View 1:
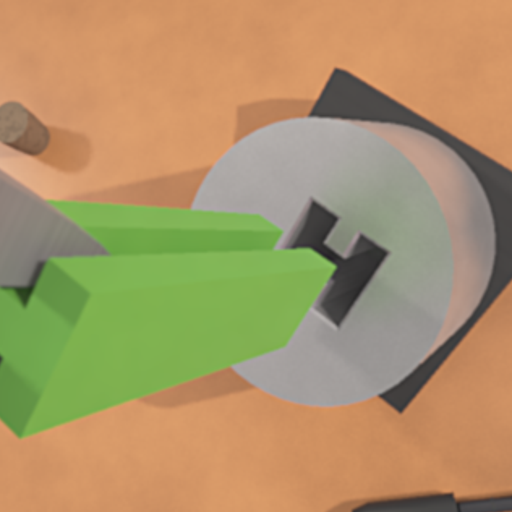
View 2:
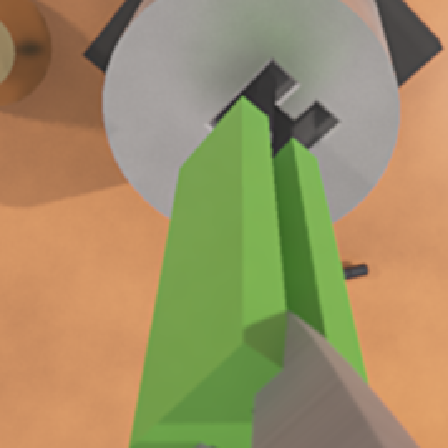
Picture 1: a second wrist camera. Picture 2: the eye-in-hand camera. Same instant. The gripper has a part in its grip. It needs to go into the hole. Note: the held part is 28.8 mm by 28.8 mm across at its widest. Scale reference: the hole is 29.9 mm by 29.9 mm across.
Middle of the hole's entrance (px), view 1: (324, 264)
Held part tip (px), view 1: (272, 280)
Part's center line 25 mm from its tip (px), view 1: (234, 285)
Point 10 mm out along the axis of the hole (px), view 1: (311, 269)
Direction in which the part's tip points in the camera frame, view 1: [0.50, -0.10, 0.86]
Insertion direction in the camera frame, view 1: [0.55, -0.20, 0.81]
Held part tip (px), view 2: (247, 162)
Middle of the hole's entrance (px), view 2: (273, 124)
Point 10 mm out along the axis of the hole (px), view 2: (272, 139)
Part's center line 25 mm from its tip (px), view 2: (248, 201)
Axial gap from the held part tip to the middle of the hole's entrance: 24.2 mm
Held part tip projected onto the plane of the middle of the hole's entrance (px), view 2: (252, 125)
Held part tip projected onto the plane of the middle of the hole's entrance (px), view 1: (305, 268)
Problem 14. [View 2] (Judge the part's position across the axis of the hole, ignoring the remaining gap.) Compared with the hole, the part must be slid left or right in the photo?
Right
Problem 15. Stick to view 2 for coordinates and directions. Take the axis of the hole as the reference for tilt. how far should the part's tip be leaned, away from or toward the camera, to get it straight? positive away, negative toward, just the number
-6°
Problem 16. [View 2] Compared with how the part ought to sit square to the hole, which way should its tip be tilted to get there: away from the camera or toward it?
Toward it
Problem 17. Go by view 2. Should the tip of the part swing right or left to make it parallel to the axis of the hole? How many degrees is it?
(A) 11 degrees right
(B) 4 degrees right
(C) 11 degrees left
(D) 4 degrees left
B
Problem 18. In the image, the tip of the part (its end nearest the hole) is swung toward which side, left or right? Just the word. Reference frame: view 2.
left
